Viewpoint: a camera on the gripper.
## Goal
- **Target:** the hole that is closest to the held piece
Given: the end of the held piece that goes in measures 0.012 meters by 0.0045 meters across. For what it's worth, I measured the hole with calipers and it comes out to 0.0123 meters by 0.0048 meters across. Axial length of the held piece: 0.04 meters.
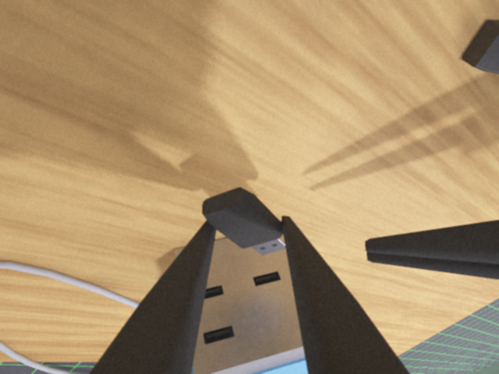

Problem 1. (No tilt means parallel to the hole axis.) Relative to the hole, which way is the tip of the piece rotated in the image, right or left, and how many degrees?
Right, 28 degrees
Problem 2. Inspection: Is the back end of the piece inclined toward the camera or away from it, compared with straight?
The back end is inclined 13° toward the camera.
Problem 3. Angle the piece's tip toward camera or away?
toward
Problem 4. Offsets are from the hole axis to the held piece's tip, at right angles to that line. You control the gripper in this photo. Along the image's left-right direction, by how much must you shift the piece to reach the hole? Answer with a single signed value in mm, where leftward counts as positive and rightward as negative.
+2 mm
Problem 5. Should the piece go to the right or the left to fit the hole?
It should go to the left.
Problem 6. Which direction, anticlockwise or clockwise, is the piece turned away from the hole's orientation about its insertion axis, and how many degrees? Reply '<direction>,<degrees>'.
clockwise,16
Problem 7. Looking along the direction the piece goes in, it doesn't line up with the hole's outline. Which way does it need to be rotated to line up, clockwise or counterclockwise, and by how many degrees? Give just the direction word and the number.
counterclockwise 16
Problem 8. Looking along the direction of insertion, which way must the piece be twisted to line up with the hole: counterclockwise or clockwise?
counterclockwise
